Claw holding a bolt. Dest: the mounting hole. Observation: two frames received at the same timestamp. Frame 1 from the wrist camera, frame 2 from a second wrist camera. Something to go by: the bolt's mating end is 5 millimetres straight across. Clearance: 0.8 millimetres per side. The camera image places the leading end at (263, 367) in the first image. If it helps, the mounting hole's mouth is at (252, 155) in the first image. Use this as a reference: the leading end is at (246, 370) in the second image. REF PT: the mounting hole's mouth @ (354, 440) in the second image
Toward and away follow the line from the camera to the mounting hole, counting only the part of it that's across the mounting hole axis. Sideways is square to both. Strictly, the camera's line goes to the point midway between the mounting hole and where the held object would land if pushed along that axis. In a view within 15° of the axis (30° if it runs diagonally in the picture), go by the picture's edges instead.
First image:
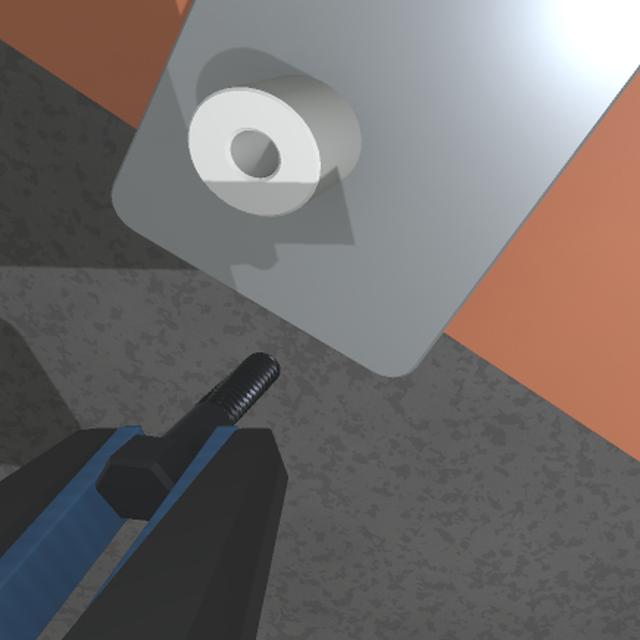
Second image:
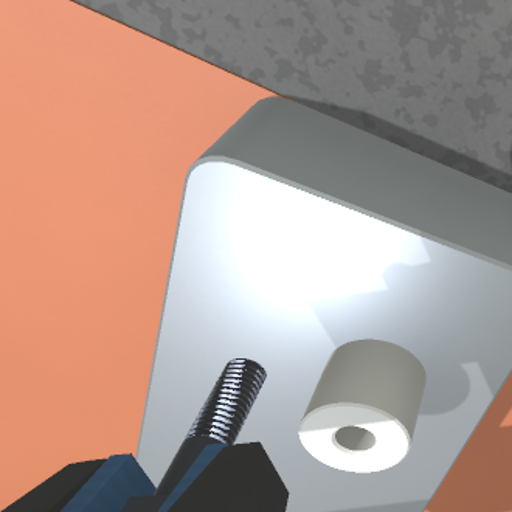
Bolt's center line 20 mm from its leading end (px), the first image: (162, 466)
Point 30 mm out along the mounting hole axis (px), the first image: (66, 235)
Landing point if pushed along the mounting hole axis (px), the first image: (297, 331)
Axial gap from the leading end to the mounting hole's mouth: 9.7 mm
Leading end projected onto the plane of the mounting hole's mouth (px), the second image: (275, 320)
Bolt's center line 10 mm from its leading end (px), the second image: (212, 435)
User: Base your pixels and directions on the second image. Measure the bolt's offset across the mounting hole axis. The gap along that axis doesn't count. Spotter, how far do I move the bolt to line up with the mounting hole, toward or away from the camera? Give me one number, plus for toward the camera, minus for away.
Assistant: -21.0 mm
